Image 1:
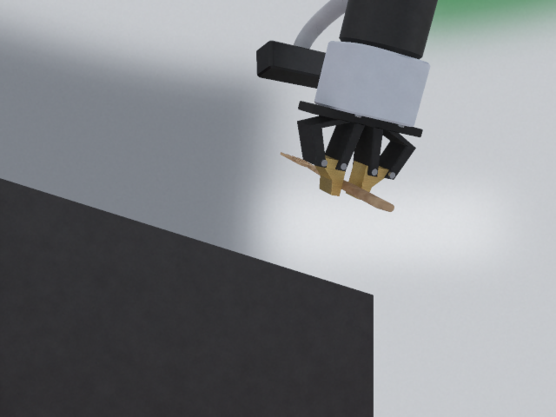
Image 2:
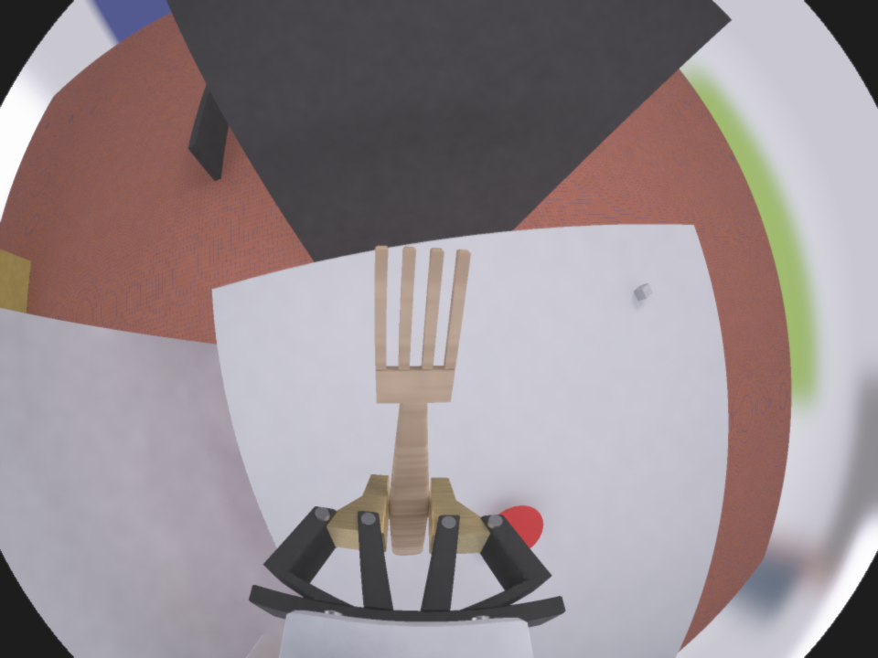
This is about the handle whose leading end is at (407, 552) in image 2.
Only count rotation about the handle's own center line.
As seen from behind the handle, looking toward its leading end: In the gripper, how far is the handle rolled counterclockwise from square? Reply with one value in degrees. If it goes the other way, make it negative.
+6
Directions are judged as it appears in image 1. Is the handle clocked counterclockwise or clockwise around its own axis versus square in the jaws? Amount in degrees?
Clockwise, 6°
